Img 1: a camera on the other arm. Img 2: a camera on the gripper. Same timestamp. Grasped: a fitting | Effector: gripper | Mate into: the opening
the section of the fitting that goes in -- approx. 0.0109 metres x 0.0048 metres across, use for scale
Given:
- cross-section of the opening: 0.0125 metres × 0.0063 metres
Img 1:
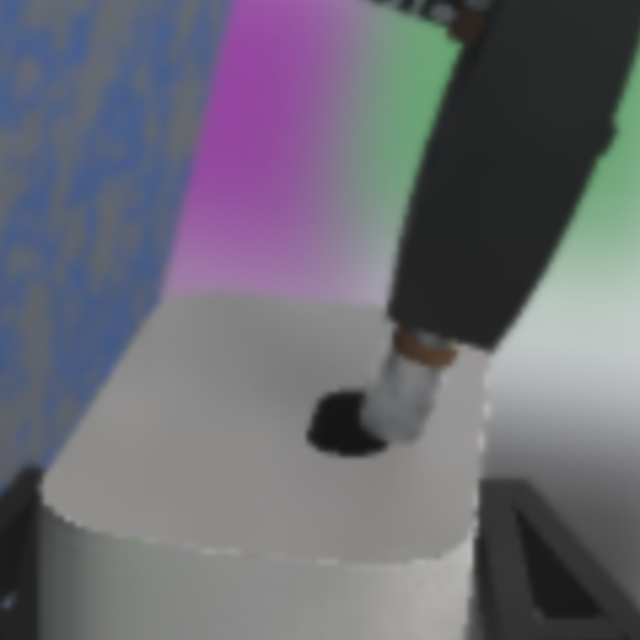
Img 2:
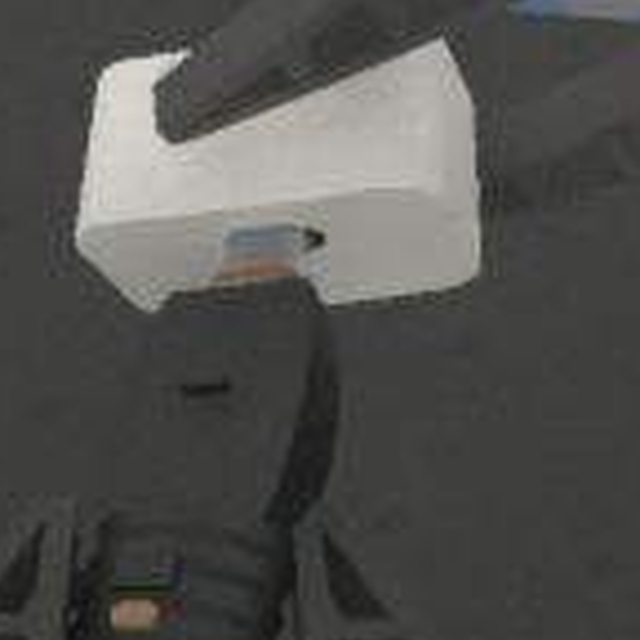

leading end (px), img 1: (390, 413)
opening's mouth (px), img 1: (353, 422)
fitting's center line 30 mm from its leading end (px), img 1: (532, 77)
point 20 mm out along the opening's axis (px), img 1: (367, 190)
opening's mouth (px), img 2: (278, 242)
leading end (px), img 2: (266, 239)
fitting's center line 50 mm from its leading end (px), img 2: (186, 586)
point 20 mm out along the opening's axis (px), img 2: (270, 388)
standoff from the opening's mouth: 0.8 mm
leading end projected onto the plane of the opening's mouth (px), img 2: (266, 233)
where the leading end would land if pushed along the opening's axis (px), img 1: (390, 422)
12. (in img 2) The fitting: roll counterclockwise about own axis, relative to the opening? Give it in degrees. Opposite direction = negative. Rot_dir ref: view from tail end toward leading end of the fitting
2
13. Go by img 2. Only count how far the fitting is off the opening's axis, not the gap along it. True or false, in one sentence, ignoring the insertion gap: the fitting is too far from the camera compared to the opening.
False, it is not too far from the camera.
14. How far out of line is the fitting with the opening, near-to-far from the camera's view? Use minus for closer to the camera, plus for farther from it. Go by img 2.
-2.4 mm
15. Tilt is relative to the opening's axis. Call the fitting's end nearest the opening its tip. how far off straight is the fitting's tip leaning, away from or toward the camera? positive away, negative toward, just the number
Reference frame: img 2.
+16°
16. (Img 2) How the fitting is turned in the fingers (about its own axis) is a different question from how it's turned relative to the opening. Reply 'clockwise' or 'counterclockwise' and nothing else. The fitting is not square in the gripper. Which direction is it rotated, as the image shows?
counterclockwise
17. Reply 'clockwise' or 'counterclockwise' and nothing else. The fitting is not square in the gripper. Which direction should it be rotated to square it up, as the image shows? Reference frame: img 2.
clockwise
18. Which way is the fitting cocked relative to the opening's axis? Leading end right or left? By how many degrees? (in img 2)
right, 6°
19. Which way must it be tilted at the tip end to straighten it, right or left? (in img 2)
left
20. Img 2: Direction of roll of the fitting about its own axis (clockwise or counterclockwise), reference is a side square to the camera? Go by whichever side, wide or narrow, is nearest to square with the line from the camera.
counterclockwise
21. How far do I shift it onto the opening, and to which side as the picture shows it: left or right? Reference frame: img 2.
1.5 mm to the right
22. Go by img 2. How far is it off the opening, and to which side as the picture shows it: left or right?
1.5 mm to the left
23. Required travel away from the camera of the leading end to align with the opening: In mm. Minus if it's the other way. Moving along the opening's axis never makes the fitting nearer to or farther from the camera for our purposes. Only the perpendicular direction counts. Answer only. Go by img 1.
-0.4
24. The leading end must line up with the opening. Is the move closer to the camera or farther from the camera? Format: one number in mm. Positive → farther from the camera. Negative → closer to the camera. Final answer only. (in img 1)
-0.4
